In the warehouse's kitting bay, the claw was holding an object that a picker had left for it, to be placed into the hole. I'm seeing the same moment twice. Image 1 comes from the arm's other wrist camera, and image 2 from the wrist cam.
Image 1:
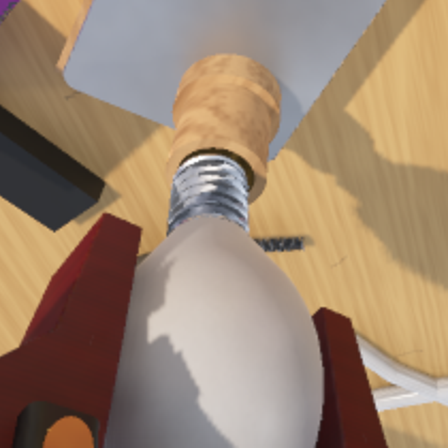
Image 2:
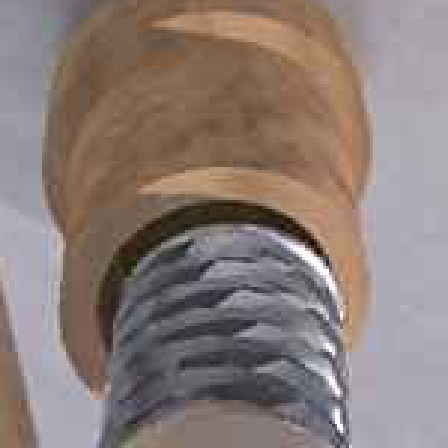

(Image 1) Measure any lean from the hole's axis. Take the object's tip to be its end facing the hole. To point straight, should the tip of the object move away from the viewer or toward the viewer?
toward

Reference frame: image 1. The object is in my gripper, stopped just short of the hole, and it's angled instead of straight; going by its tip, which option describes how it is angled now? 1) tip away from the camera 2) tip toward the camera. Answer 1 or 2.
1

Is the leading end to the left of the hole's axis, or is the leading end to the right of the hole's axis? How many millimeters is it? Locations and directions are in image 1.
left, 0.9 mm

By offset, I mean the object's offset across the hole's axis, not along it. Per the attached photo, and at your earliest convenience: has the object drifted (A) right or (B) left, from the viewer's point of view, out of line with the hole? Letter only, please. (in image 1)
B

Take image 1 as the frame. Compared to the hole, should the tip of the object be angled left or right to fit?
Right.
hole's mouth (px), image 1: x=216, y=176
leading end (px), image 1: x=210, y=180
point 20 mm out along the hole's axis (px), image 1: x=197, y=284
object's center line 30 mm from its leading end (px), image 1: x=203, y=358
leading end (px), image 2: x=230, y=306
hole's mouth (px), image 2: x=216, y=304
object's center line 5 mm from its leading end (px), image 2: x=227, y=373
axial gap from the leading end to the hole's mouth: 1.0 mm
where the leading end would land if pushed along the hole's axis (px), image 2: x=229, y=295
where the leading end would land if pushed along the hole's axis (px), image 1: x=211, y=176
